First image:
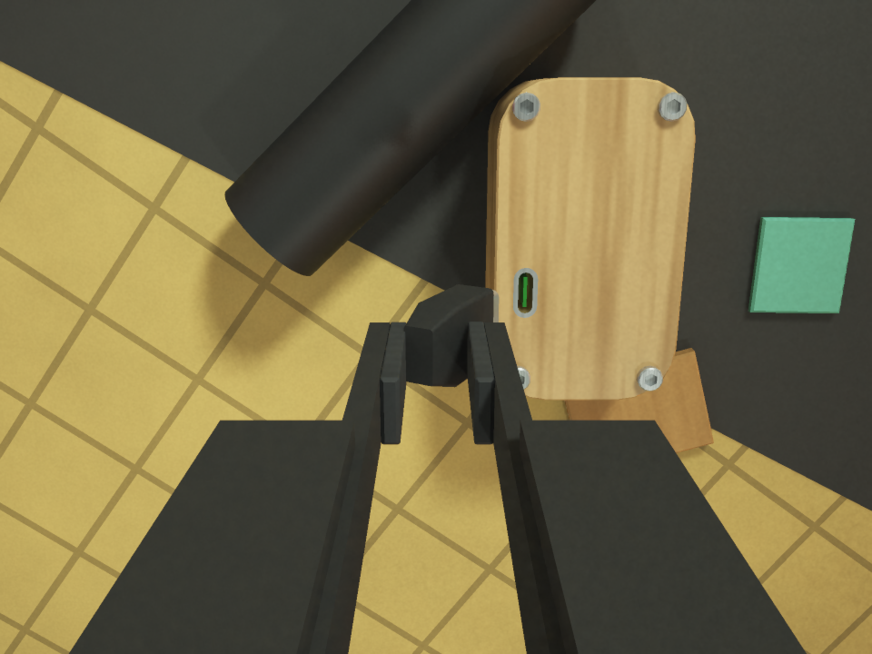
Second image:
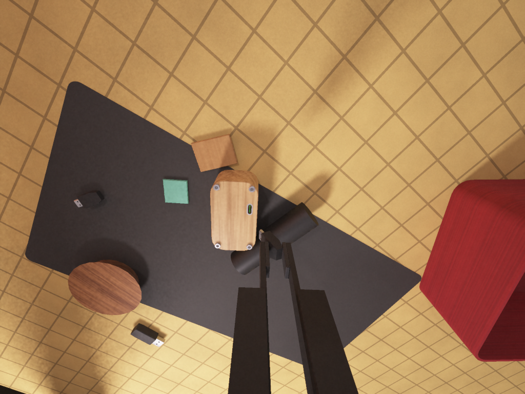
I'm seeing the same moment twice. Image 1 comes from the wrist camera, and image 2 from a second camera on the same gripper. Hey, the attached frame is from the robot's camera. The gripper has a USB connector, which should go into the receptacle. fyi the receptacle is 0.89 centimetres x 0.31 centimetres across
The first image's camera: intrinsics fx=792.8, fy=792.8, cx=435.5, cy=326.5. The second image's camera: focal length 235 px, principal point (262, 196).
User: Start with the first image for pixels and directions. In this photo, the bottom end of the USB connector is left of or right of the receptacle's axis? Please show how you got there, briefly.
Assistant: Tip at (492, 312), receptacle at (525, 293)
Gap along the axis ≈ 30.4 mm
Pushed straight in, it lands at (482, 273)
Its miss has a component of 43.0 px left
Scale that way ≈ 4.74 px/mm
Offset = 43.0 / 4.74 = 9.1 mm
=> Left
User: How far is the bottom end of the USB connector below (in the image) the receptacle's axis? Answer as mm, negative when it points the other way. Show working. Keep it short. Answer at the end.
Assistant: Tip at (492, 312), receptacle at (525, 293)
Gap along the axis ≈ 30.4 mm
Pushed straight in, it lands at (482, 273)
Its miss has a component of 20.0 px up in the image
Scale that way ≈ 4.61 px/mm
Offset = 20.0 / 4.61 = 4.3 mm
=> -4.3
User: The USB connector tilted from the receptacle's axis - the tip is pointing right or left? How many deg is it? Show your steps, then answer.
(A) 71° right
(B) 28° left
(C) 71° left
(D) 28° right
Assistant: Tip at (492, 312)
20 mm back along its center line: (438, 344)
If it were straight, that would be at (501, 349)
The difference has a component of 62.7 px left
At about 6.63 px/mm, that's 62.7 / 6.63 = 9.5 mm
Its back end leans asin(9.5 / 20) = 28° that way, so its tip points right
=> D
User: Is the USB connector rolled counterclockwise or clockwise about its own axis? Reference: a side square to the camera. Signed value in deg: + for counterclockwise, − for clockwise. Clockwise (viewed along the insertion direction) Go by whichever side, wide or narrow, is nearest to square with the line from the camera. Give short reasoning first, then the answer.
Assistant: Across its tip, its midline runs from (492, 335) to (493, 289)
Square to the camera, that would run from (504, 333) to (480, 292)
So it's rolled about 35° clockwise
=> -35
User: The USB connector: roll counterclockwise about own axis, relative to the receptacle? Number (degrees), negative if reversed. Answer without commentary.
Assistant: 0
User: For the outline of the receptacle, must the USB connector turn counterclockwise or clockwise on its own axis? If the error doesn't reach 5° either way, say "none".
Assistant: none
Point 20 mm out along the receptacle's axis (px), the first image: (536, 319)
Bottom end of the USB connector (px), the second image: (260, 233)
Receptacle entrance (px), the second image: (249, 209)
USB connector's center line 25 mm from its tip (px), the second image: (278, 253)
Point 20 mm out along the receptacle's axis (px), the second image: (248, 221)
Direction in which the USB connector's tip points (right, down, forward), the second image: [-0.49, -0.38, 0.79]
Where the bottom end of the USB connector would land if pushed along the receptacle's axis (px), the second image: (260, 214)
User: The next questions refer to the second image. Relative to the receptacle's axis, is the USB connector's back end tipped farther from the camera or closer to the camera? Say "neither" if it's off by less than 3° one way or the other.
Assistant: neither
